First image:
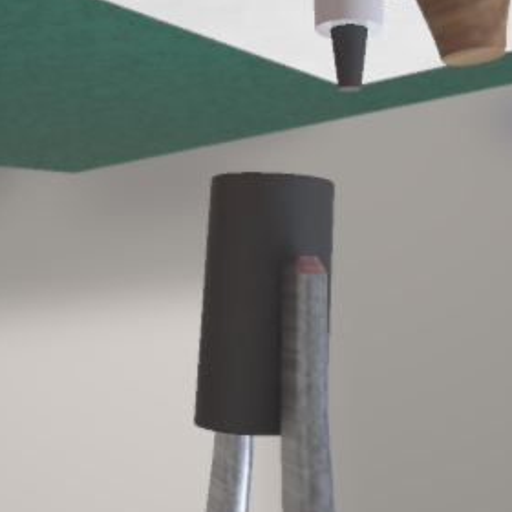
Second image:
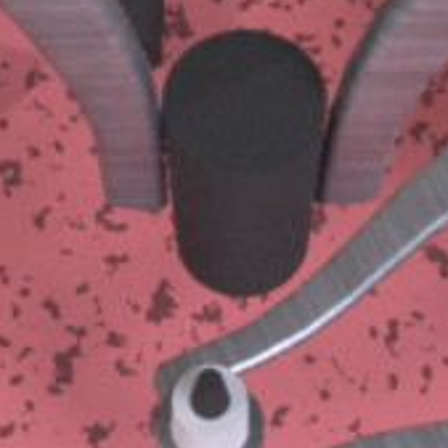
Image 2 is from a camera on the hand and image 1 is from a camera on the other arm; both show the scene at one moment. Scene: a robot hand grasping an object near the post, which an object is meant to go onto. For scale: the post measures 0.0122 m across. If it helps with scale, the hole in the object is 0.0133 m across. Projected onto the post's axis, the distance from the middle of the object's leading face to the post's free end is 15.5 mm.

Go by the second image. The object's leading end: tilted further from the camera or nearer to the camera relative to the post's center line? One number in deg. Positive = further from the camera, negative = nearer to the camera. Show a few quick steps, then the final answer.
If it were straight, the object would be seen about 24° from end-on
It's seen about 26° from end-on
Its rear end leans 26 - 24 = 2° further from the camera, so its leading end points nearer to the camera
Answer: -2
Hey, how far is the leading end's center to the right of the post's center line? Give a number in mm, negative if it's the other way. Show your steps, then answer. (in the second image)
Leading end at [242, 237], post at [210, 380]
Gap along the axis ≈ 15.5 mm
Pushed straight on, it lands at [239, 282]
Its miss has a component of 25.4 px to the right
Scale that way ≈ 7.13 px/mm
Offset = 25.4 / 7.13 = 3.6 mm
Answer: 3.6
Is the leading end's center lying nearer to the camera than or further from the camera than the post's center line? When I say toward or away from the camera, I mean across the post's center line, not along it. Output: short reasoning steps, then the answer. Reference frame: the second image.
The second image: leading end at [242, 237], post at [210, 380]
The first image: leading end at [273, 180], post at [349, 89]
Let g be the gap along the axis, d the offset away from the second image's camera, and s the offset to the right in the second image
s ≈ 3.6 mm
In the second image it looks 18.5 mm out along the axis: 0.3 g + 0.95 d - 0.03 s = 18.5
In the first image it looks 12.7 mm out along the axis: 0.97 g - 0.12 d - 0.2 s = 12.7
Solving: g = 15.6 mm, d = 14.6 mm
Answer: further
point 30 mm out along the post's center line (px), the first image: [352, 286]
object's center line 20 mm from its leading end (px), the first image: [265, 329]
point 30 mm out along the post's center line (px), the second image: [210, 300]
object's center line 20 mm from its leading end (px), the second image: [243, 157]
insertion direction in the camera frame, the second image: [0.00, 0.28, 0.96]
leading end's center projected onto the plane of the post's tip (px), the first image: [274, 73]
